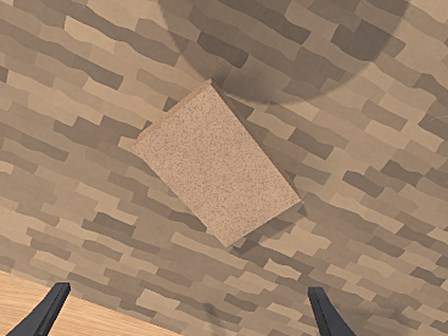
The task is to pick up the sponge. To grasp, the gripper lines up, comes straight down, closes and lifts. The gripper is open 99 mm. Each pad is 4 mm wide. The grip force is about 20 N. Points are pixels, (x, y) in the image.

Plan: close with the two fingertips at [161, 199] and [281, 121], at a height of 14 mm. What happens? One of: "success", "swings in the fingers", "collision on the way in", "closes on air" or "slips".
success
